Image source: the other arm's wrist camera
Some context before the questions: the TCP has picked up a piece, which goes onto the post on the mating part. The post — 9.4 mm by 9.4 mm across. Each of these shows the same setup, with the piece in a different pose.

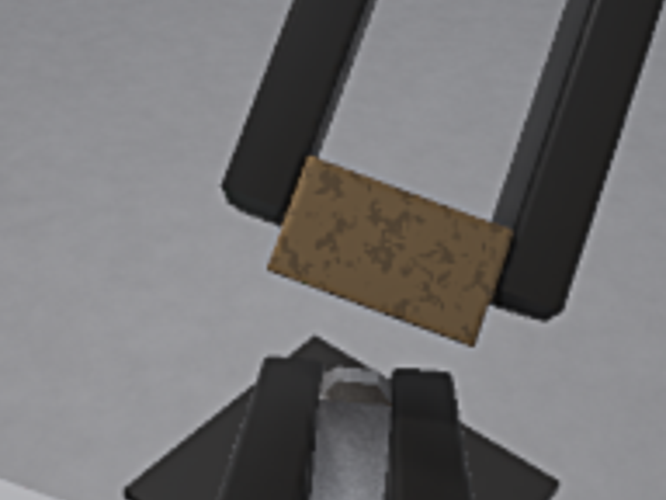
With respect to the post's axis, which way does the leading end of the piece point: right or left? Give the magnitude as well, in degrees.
15° left
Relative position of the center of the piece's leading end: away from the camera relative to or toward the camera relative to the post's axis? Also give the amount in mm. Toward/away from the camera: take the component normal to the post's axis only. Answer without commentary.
4 mm toward
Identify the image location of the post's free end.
(357, 375)
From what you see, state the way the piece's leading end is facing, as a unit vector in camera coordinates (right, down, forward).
[-0.35, 0.93, -0.16]
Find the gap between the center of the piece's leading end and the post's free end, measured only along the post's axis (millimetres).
11

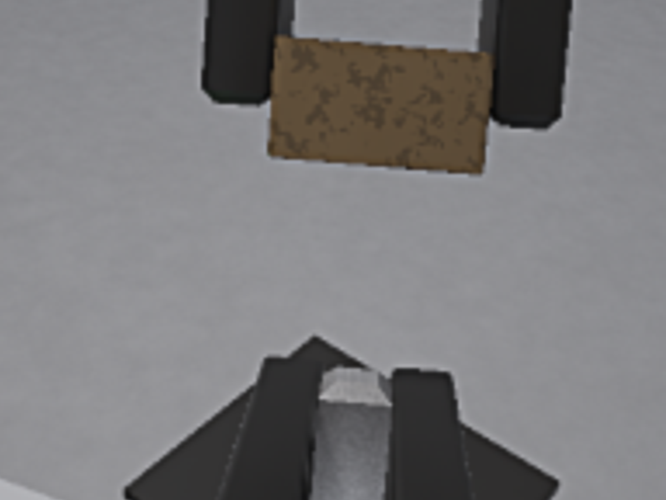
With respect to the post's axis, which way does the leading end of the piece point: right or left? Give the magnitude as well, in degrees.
0°
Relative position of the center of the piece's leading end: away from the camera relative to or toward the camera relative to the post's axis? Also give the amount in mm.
0 mm
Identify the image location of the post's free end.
(357, 375)
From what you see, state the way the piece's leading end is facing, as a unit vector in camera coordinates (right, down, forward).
[-0.08, 0.99, 0.07]
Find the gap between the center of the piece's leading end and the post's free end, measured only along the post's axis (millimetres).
30

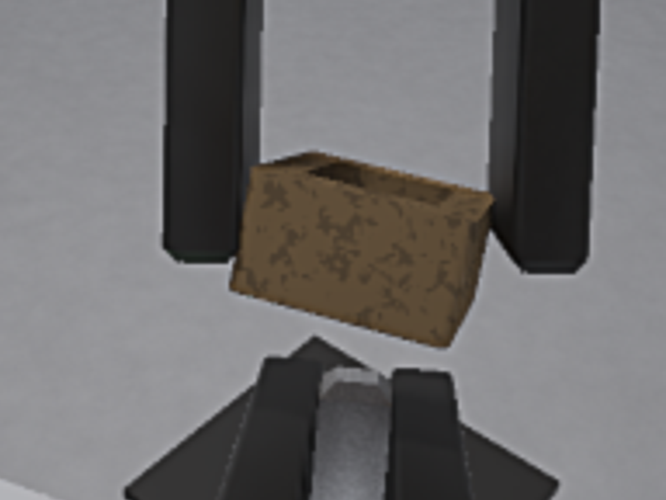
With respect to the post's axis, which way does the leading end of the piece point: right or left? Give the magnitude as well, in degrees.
7° left
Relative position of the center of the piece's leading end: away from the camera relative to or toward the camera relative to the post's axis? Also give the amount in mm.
9 mm toward
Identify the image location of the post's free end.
(357, 375)
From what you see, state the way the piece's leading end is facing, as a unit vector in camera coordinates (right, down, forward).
[-0.20, 0.98, 0.08]
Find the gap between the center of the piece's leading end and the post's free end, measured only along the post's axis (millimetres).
13

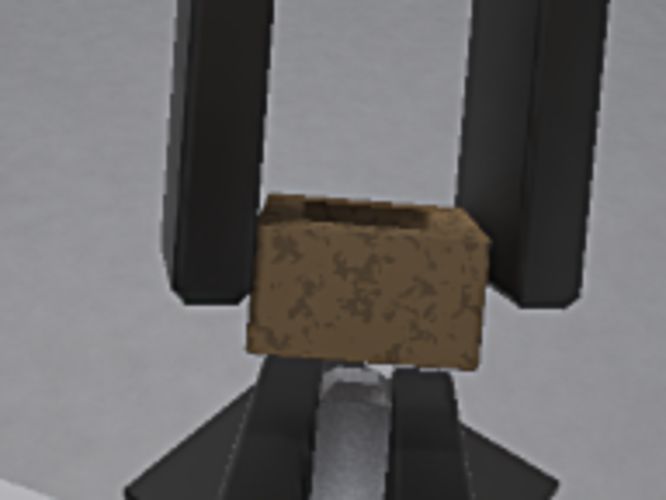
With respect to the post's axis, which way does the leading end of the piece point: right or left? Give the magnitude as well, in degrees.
0°
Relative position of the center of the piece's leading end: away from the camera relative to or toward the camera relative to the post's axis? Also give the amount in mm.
10 mm toward
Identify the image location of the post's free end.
(357, 375)
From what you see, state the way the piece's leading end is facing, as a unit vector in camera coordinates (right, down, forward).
[-0.08, 1.00, 0.05]
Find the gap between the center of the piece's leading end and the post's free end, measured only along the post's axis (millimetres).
9

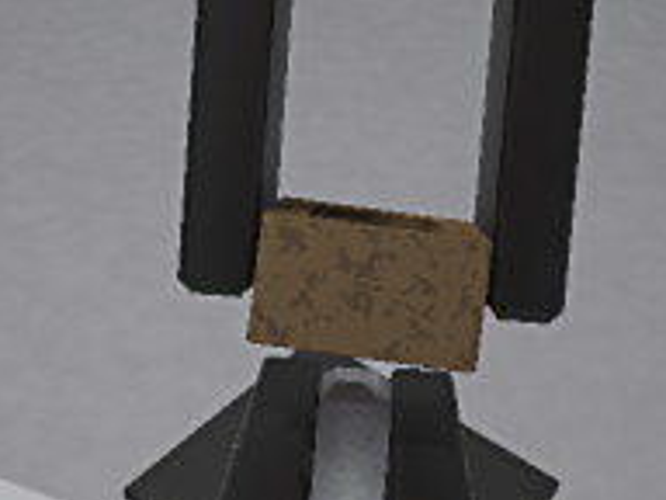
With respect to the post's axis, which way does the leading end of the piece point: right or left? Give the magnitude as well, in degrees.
3° left
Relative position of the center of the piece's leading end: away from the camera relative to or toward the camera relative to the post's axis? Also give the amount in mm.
9 mm toward
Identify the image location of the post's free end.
(357, 375)
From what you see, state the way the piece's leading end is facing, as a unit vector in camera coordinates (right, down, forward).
[-0.13, 0.99, -0.01]
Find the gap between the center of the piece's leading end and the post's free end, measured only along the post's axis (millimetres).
8

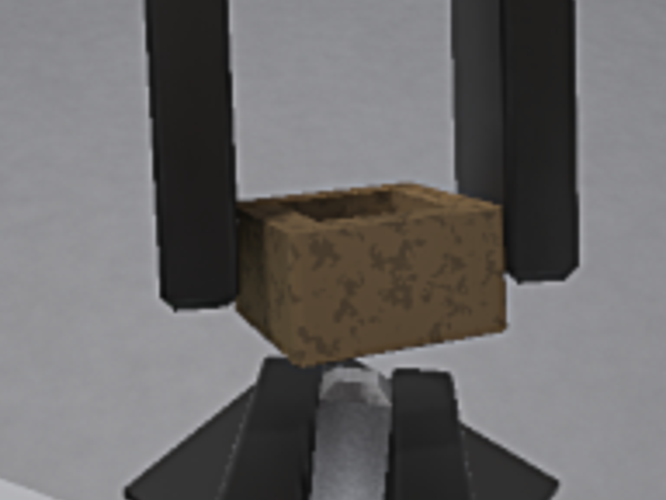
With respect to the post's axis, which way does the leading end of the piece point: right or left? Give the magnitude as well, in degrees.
7° right
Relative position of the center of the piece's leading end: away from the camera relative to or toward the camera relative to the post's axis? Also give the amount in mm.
11 mm toward
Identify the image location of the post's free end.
(357, 375)
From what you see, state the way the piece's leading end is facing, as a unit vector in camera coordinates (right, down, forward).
[0.05, 1.00, 0.07]
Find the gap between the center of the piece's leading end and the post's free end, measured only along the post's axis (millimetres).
10

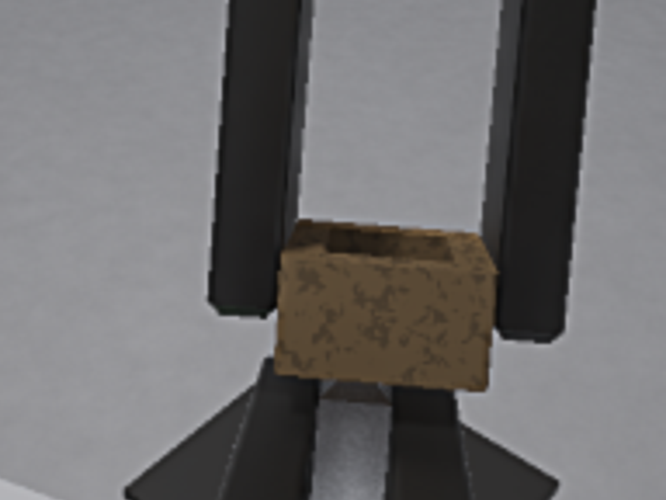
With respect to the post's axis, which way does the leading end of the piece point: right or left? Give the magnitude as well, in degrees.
0°
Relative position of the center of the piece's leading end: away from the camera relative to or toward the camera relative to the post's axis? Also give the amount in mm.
0 mm
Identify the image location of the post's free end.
(357, 375)
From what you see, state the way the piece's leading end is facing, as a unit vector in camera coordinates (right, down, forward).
[-0.07, 0.99, 0.07]
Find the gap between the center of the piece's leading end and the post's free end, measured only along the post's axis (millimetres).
4

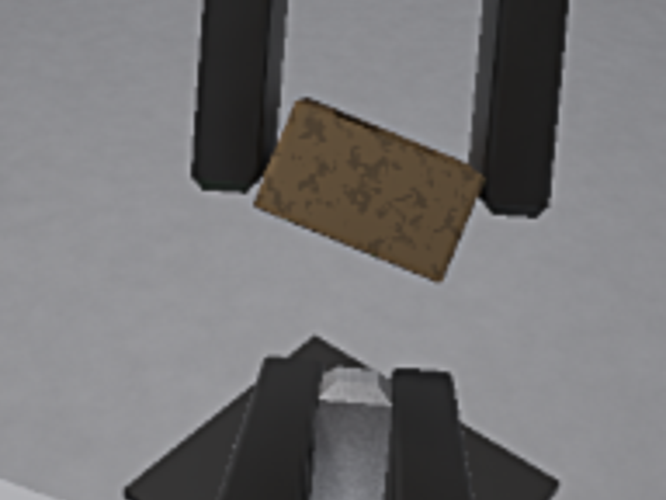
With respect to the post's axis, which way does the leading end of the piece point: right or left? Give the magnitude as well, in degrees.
18° left
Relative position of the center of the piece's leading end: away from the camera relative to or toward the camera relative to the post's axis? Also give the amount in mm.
6 mm away
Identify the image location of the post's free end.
(357, 375)
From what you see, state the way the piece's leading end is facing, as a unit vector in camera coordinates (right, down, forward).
[-0.38, 0.92, 0.03]
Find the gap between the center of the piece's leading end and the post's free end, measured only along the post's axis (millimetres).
18
